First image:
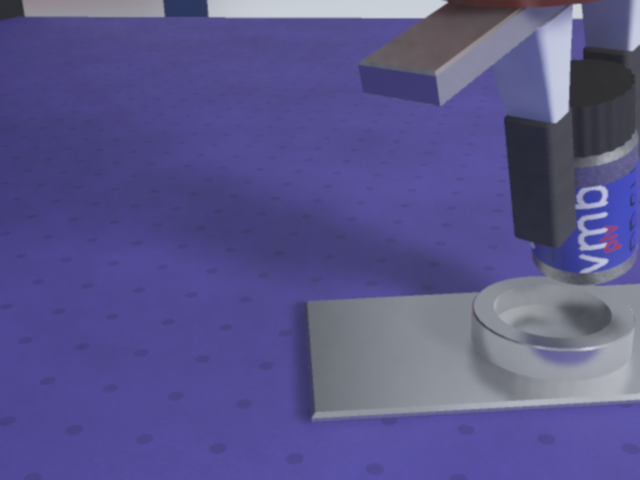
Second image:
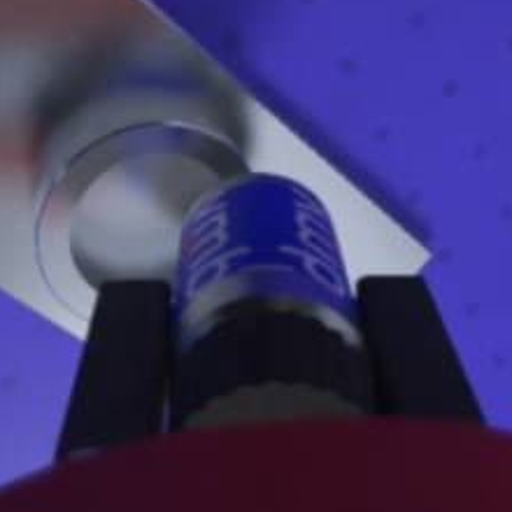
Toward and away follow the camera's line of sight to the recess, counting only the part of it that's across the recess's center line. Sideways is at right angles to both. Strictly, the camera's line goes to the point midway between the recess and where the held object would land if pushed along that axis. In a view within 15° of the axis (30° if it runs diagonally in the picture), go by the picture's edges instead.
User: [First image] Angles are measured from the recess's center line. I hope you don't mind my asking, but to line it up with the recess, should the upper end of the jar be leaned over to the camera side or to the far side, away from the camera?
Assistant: Far side

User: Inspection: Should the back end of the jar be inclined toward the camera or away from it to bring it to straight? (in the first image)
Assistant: The back end should be inclined 14.1° away from the camera.

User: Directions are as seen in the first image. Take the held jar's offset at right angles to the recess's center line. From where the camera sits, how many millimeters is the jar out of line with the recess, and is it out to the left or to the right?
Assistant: 6.3 mm, to the right

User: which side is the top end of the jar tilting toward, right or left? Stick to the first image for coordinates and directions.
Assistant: left

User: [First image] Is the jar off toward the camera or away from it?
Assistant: away
